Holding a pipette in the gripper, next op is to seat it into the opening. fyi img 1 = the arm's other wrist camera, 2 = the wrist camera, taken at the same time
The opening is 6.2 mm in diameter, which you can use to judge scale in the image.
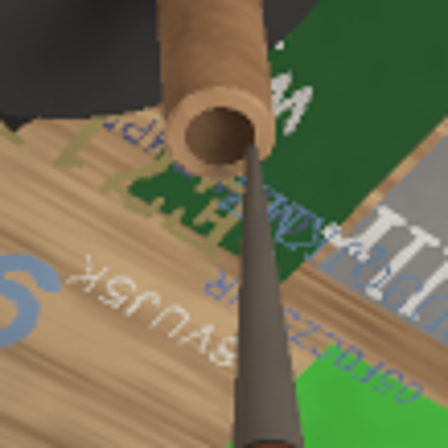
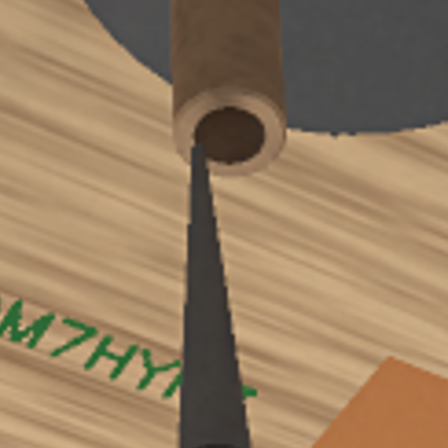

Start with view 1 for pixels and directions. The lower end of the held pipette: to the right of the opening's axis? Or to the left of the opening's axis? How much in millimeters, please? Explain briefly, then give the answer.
Tip at (251, 150), opening at (220, 136)
Gap along the axis ≈ 1.6 mm
Pushed straight in, it lands at (250, 139)
Its miss has a component of 30.0 px to the right
Scale that way ≈ 11.45 px/mm
Offset = 30.0 / 11.45 = 2.6 mm
So: right, 2.6 mm
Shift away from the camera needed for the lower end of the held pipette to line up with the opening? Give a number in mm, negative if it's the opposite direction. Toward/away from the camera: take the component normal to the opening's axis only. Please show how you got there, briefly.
View 1: tip at (251, 150), opening at (220, 136)
View 2: tip at (198, 148), opening at (229, 136)
Let g be the gap along the axis, d the offset away from view 1's camera, and s the offset to the right in view 1
s ≈ 2.6 mm
In view 1 it looks 1.4 mm out along the axis: 0.58 g + 0.82 d - 0.01 s = 1.4
In view 2 it looks 1.0 mm out along the axis: 0.62 g - 0.77 d + 0.15 s = 1.0
Solving: g = 1.7 mm, d = 0.6 mm
So: -0.6
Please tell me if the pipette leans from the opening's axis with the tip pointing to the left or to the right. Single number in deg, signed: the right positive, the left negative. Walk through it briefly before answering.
Tip at (251, 150)
30 mm back along its center line: (265, 387)
If it were straight, that would be at (275, 379)
The difference has a component of 10.9 px to the left
At about 13.0 px/mm, that's 10.9 / 13.0 = 0.8 mm
Its back end leans asin(0.8 / 30) = 2° that way, so its tip points to the right
So: 2
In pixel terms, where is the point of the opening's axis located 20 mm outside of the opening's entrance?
(232, 281)
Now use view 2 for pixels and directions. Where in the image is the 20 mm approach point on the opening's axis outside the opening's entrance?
(235, 295)
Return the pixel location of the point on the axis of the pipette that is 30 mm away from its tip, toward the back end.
(211, 391)
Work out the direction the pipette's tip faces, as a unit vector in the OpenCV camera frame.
[-0.06, -0.70, 0.71]
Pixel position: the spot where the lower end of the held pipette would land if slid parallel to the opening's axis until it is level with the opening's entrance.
(198, 136)
